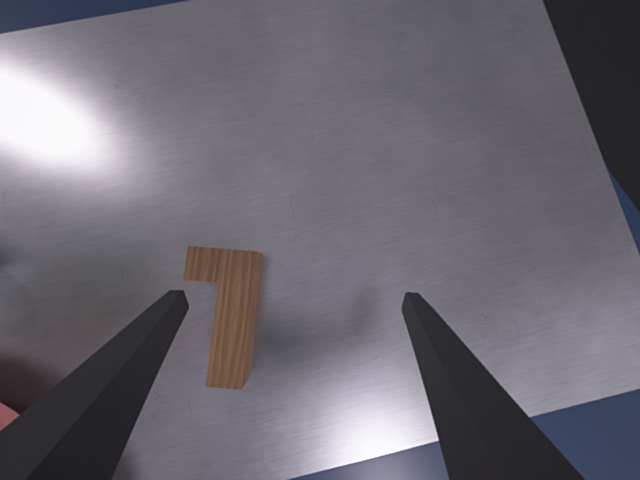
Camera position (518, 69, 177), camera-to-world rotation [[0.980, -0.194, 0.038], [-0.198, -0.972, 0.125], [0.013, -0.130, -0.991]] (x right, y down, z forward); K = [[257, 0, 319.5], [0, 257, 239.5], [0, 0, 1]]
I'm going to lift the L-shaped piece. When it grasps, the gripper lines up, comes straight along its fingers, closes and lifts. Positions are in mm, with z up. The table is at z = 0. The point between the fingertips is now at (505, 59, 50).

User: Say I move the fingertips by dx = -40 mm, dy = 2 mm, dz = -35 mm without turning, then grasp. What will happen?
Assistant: It's held firmly, and lifts cleanly.

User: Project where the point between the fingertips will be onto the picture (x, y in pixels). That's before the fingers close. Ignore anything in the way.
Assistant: (234, 303)

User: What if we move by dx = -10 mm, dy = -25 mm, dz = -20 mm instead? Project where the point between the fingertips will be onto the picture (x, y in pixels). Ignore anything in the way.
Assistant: (289, 345)

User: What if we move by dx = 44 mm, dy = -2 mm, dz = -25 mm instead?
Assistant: (374, 283)

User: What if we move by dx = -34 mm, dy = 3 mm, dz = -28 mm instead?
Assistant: (240, 301)
